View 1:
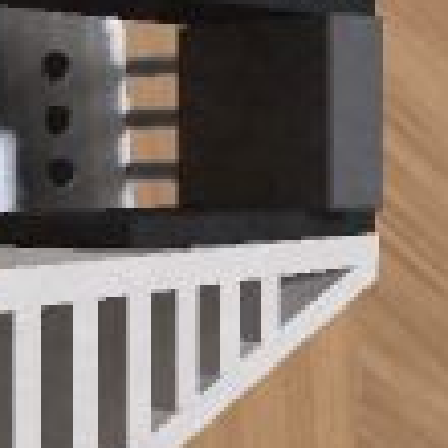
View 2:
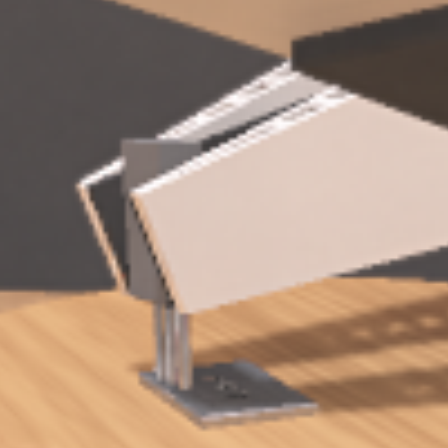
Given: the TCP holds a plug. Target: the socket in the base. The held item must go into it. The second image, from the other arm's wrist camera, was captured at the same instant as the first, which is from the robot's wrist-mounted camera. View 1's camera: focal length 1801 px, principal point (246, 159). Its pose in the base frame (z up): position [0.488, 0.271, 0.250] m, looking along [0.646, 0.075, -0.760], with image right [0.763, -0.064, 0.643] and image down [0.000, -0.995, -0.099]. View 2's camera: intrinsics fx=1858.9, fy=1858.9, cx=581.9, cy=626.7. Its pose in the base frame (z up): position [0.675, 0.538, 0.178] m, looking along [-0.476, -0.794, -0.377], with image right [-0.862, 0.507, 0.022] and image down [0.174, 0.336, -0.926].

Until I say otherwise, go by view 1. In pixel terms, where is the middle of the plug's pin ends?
(132, 119)

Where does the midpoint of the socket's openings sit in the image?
(59, 119)

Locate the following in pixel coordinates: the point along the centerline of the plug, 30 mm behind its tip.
(333, 113)

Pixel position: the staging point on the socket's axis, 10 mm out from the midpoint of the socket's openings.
(121, 107)

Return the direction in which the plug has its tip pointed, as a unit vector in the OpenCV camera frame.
[-0.62, 0.00, 0.79]

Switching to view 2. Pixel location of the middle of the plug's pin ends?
(174, 382)

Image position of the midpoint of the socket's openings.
(226, 386)

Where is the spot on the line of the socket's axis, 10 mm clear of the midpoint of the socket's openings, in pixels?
(223, 317)

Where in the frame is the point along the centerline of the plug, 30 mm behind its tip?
(162, 164)

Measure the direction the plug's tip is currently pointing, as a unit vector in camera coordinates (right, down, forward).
[0.00, 0.96, 0.28]

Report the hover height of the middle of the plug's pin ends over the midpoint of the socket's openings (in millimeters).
1 mm

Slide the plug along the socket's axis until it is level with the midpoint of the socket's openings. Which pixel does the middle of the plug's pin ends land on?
(175, 392)

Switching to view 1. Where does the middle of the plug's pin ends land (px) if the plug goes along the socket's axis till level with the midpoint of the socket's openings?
(124, 121)

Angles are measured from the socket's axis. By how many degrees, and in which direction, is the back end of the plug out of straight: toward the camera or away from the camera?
3°, toward the camera

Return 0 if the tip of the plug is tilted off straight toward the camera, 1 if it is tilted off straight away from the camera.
1

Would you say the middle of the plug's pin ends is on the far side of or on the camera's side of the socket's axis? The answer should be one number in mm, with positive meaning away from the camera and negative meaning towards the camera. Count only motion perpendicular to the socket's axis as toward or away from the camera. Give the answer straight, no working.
8

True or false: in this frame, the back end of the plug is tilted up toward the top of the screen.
False

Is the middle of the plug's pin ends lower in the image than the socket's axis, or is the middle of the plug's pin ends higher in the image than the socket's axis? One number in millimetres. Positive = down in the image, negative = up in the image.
1

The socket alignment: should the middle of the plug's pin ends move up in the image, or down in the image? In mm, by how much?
Up, 1 mm
